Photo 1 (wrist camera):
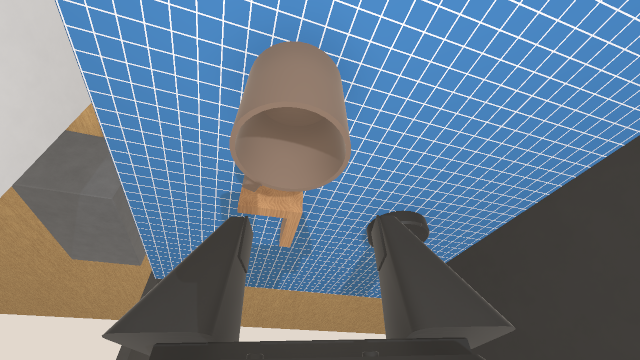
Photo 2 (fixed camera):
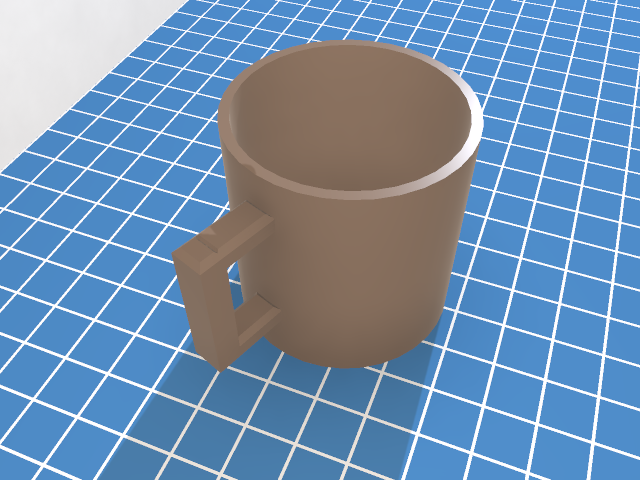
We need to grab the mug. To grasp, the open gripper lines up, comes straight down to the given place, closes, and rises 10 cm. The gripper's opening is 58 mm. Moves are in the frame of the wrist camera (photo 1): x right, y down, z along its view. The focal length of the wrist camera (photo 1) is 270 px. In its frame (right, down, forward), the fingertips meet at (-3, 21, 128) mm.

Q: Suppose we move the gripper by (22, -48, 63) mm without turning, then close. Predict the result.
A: It's held firmly, and lifts cleanly.
